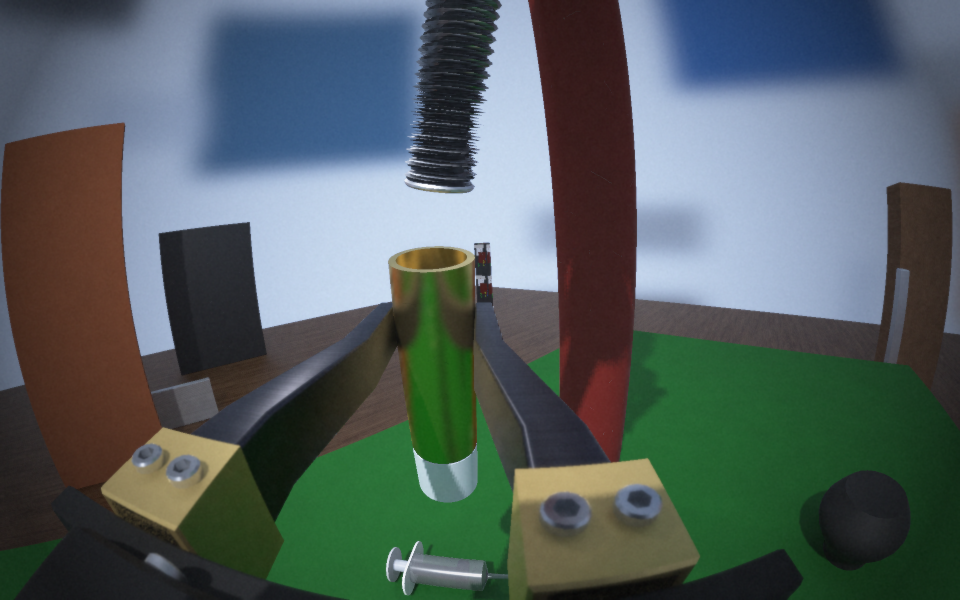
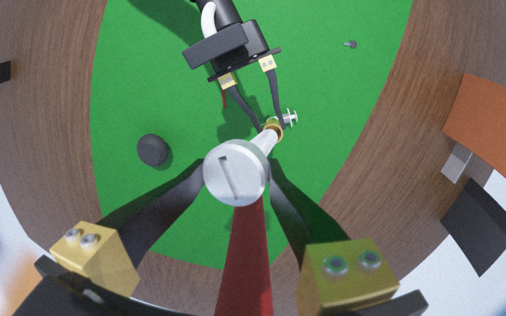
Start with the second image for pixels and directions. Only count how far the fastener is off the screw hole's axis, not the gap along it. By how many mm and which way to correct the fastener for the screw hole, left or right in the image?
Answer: 3 mm right
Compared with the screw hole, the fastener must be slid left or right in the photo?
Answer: Right
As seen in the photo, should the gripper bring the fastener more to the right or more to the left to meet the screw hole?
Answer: It should bring it more to the right.
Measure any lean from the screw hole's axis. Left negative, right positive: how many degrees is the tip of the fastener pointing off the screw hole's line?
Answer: 8°
